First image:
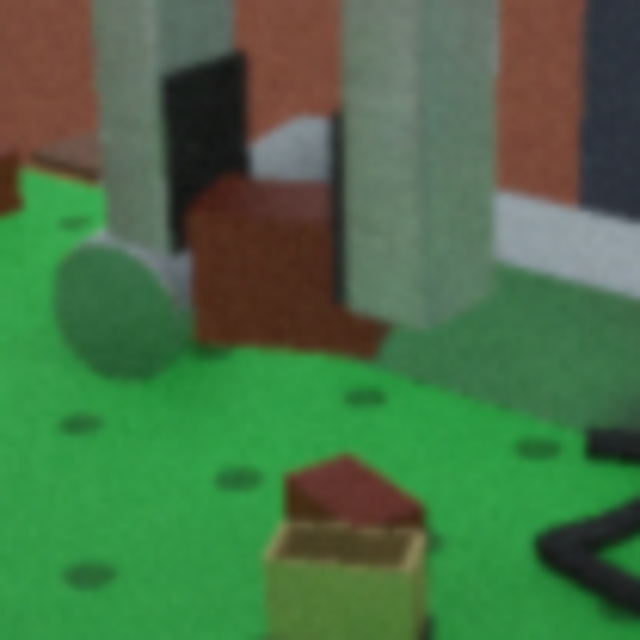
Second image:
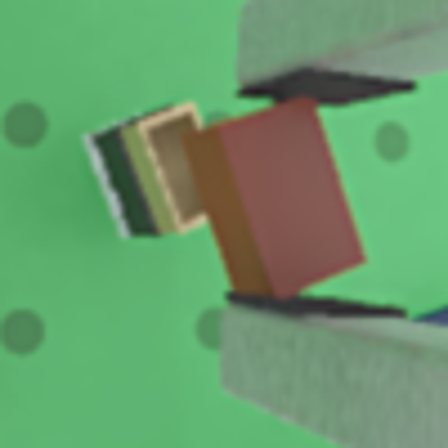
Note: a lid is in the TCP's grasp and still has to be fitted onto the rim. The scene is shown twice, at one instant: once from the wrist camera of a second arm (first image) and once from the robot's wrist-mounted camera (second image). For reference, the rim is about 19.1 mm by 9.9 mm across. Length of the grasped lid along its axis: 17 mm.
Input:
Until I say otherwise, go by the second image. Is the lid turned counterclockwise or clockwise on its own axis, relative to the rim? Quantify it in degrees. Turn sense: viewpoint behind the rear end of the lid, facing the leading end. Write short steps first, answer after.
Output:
Across its leading end, its midline runs from (221, 120) to (273, 275)
Matched to the rim, that would run from (218, 121) to (276, 273)
So it's rolled about 2° clockwise
Answer: Clockwise, 2°
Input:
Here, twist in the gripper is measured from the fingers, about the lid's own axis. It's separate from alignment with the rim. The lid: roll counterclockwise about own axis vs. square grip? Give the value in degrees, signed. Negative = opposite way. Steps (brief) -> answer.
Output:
Across its leading end, its midline runs from (221, 120) to (273, 275)
Square in the fingers, that would run from (252, 116) to (243, 280)
So it's rolled about 23° counterclockwise
Answer: 23
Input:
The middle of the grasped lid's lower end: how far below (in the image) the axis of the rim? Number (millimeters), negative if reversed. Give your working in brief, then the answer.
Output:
Leading end at (247, 198), rim at (186, 167)
Gap along the axis ≈ 28.5 mm
Pushed straight on, it lands at (187, 201)
Its miss has a component of 33.7 px down in the image
Scale that way ≈ 6.14 px/mm
Offset = 33.7 / 6.14 = 5.5 mm
Answer: 5.5
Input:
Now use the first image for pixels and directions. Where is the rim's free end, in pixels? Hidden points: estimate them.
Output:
(344, 546)
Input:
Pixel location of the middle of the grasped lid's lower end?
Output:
(299, 330)
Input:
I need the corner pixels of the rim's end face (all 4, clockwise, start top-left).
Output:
(282, 520), (425, 533), (410, 573), (262, 558)
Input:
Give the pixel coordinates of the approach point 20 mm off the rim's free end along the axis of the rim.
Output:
(338, 404)
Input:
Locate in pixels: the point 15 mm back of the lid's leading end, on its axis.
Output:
(295, 213)
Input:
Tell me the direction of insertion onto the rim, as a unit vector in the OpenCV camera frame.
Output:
[-0.04, 0.92, 0.40]
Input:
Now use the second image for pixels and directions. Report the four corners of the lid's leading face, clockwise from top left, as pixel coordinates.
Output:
(177, 135), (264, 105), (314, 258), (231, 292)
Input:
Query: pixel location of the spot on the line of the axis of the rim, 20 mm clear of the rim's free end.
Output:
(226, 161)
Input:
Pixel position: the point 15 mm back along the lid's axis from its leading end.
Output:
(289, 196)
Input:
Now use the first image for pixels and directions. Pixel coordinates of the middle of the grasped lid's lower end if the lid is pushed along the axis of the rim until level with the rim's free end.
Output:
(309, 534)
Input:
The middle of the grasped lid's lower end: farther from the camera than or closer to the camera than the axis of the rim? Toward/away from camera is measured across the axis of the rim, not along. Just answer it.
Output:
Farther
